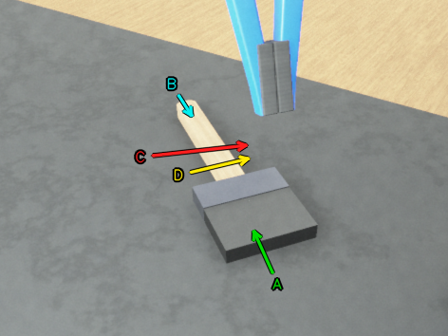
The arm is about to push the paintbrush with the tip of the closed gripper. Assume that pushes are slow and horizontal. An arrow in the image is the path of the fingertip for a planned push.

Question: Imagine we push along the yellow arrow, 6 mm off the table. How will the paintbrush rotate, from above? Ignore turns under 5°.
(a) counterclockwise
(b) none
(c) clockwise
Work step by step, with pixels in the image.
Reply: The push goes from (190, 172) to (248, 158).
In the image, it goes mostly right.
The center of mass is at (234, 184).
The push's line passes above the center of mass.
Pushing right, above the center of mass, turns it clockwise.
Answer: c
